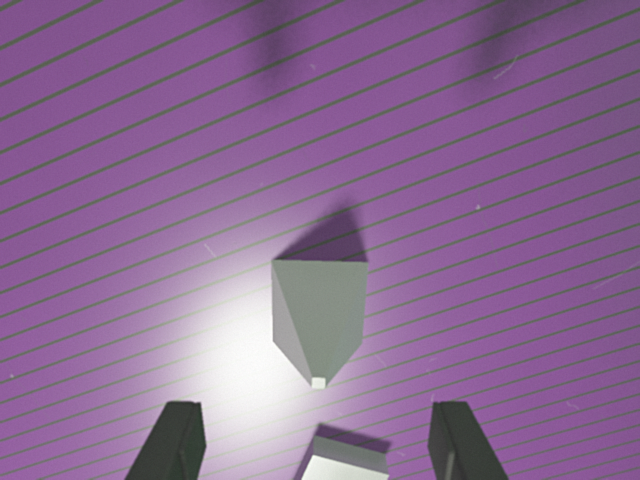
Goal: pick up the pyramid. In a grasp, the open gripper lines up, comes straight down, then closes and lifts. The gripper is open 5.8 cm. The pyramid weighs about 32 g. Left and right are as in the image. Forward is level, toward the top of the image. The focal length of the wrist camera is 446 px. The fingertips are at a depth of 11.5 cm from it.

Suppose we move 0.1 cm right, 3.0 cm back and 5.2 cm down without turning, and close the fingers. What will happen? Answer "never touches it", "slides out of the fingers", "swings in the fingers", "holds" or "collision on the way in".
holds

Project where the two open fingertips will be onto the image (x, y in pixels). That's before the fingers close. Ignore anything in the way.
[246, 380] and [395, 380]

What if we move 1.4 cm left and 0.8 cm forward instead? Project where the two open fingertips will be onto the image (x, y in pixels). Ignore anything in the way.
[146, 400] and [377, 400]
